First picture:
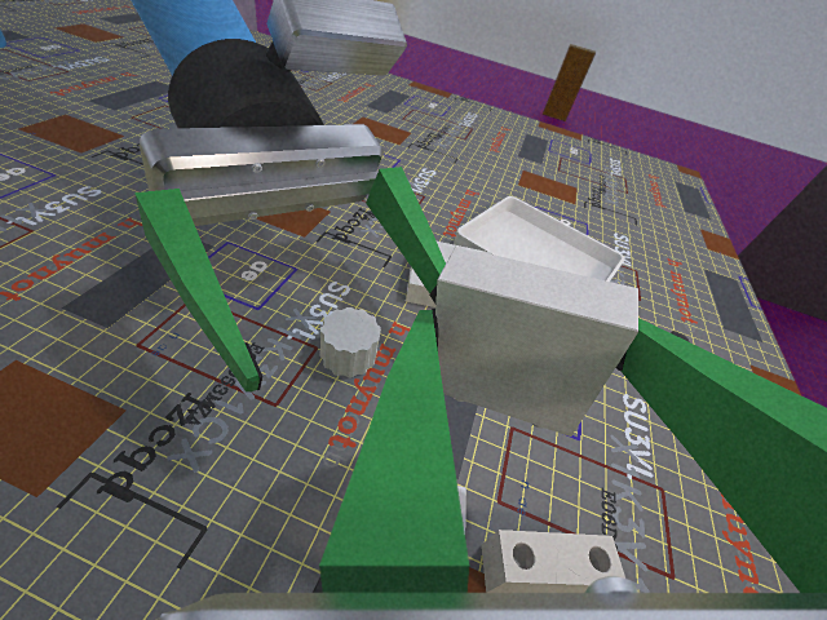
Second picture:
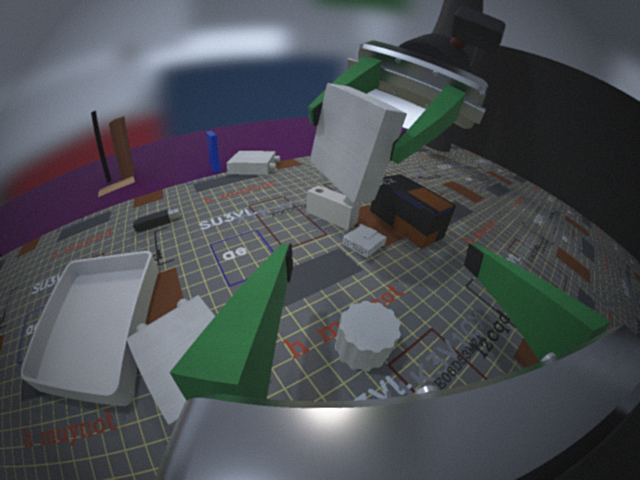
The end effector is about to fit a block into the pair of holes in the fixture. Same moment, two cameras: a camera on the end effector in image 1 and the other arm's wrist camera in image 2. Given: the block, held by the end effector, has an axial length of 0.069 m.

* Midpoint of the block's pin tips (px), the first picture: (499, 405)
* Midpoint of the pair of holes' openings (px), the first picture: (562, 557)
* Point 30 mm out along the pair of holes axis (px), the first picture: (600, 537)
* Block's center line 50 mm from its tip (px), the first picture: (523, 327)
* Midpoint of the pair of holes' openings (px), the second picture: (333, 195)
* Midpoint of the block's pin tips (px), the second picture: (336, 190)
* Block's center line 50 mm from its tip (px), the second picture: (355, 124)
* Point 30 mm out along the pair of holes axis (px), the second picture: (336, 166)
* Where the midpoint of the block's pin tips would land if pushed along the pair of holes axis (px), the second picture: (332, 228)
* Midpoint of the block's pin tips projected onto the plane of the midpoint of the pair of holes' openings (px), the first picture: (476, 440)
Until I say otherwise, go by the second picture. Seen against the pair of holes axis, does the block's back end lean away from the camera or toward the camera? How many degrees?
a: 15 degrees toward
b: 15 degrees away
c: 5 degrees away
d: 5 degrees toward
d
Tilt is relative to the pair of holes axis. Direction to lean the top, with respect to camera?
Away from the camera.
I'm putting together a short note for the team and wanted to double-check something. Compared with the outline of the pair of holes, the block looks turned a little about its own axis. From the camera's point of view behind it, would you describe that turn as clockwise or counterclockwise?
Clockwise
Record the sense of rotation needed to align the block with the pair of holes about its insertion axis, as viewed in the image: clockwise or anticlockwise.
anticlockwise
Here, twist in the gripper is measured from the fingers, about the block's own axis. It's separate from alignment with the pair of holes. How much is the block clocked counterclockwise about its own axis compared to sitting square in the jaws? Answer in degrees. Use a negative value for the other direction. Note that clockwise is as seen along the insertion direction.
-21
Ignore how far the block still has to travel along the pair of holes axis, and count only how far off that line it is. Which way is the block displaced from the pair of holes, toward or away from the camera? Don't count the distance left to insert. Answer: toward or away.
toward
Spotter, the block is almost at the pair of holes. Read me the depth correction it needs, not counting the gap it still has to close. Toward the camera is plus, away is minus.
-56.3 mm
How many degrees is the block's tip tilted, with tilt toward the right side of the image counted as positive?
-9°
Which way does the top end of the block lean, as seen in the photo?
Right
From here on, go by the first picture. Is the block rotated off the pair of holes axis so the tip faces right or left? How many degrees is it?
Right, 10 degrees
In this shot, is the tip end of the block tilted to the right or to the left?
It's tilted to the right.
